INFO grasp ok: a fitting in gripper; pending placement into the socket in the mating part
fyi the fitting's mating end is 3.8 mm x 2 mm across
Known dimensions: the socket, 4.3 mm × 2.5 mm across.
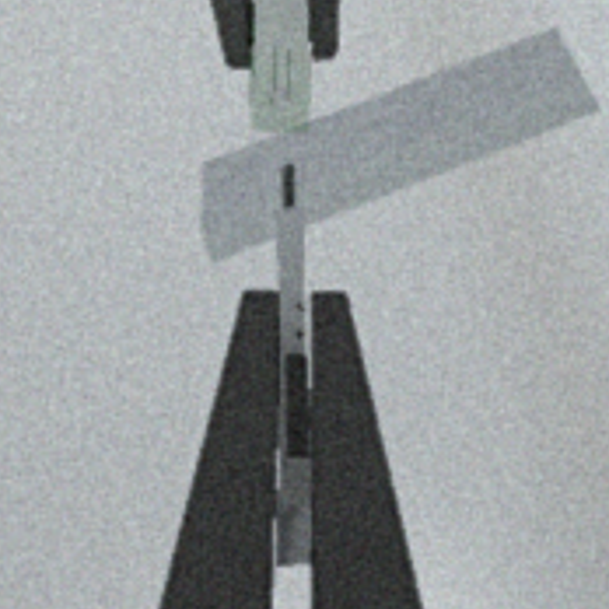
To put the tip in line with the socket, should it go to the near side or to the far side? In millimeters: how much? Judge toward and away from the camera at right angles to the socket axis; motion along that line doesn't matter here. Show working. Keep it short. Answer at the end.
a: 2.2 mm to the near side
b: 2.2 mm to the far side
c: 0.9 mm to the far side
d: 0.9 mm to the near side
Tip at (288, 175), socket at (280, 96)
Gap along the axis ≈ 16.4 mm
Pushed straight in, it lands at (288, 110)
Its miss has a component of 14.4 px to the far side
Scale that way ≈ 6.44 px/mm
Offset = 14.4 / 6.44 = 2.2 mm
=> a
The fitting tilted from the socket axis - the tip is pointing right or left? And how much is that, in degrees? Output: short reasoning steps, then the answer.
Tip at (288, 175)
50 mm back along its center line: (295, 472)
If it were straight, that would be at (287, 472)
The difference has a component of 8.2 px right
At about 9.56 px/mm, that's 8.2 / 9.56 = 0.9 mm
Its rear end leans asin(0.9 / 50) = 1° that way, so its tip points left
=> 1° left
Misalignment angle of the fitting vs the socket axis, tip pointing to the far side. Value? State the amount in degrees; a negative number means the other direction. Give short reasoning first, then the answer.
Tip at (288, 175)
50 mm back along its center line: (295, 472)
If it were straight, that would be at (287, 472)
The difference has a component of 0.5 px to the far side
At about 9.65 px/mm, that's 0.5 / 9.65 = 0.1 mm
Its rear end leans asin(0.1 / 50) = 0° that way
=> 0
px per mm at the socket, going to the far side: 6.4
